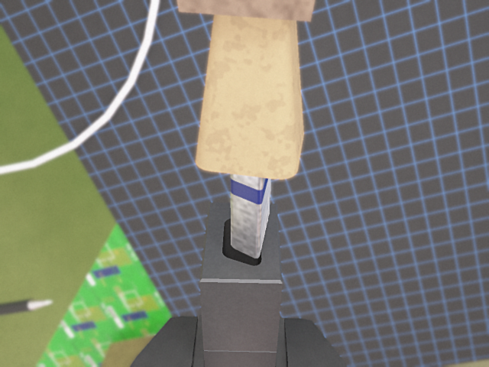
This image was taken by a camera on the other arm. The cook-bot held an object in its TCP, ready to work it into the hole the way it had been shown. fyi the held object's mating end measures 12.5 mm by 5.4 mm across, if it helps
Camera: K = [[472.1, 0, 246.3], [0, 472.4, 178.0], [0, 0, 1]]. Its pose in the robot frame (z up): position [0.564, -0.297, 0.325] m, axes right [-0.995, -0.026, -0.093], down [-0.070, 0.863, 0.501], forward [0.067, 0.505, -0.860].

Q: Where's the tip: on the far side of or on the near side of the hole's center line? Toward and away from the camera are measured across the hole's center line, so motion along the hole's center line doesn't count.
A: near side

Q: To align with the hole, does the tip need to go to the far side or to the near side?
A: far side

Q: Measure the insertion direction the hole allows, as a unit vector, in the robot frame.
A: [0.00, 0.99, -0.10]

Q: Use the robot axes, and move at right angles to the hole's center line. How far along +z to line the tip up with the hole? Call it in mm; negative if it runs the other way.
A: -1

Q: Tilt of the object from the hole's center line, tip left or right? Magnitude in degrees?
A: 0 degrees

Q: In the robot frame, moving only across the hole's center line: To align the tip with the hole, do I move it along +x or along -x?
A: +x

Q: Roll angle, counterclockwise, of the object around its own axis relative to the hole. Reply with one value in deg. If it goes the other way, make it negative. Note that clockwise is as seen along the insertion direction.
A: -10

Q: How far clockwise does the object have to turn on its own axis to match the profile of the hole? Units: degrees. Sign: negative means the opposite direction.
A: -10

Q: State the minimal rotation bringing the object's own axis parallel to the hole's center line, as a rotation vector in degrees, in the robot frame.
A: [0, 0, 0]

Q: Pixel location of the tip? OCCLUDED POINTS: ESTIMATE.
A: (249, 233)

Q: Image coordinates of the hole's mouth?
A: (242, 237)

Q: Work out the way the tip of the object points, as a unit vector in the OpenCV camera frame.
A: [-0.02, 0.81, 0.59]

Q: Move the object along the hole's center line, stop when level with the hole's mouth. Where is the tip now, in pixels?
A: (249, 241)
